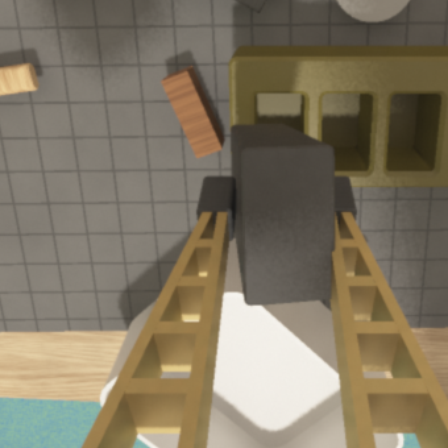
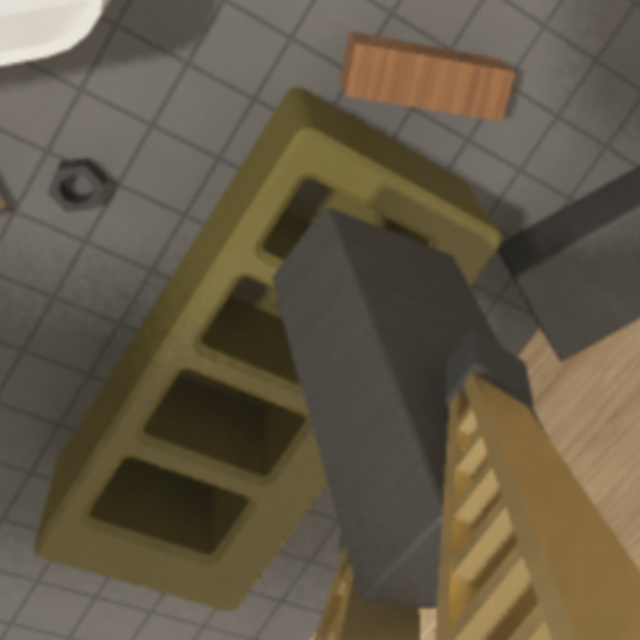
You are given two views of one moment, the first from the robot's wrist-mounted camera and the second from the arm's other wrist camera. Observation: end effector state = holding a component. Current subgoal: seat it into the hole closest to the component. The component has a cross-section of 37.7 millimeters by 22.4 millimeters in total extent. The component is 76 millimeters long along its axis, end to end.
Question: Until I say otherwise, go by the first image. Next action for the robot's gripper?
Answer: Swing the component's rear end 7° left and 14° away from the camera, pivoting on its tip. Shift the component 8.3 mm right and 5.1 mm toward the camera. Then slide it straight in.
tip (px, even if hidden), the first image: (258, 170)
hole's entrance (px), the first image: (279, 135)
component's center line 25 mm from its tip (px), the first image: (265, 182)
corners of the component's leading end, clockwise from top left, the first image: (231, 126), (284, 124), (285, 213), (233, 216)
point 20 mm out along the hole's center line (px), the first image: (279, 150)
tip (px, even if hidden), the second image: (366, 267)
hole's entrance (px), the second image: (348, 248)
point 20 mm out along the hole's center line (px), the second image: (358, 285)
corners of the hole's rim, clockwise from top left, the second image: (307, 177), (433, 244), (385, 312), (259, 252)
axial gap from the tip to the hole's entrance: 29.3 mm
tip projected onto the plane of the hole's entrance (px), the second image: (350, 214)
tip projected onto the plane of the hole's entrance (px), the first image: (261, 144)
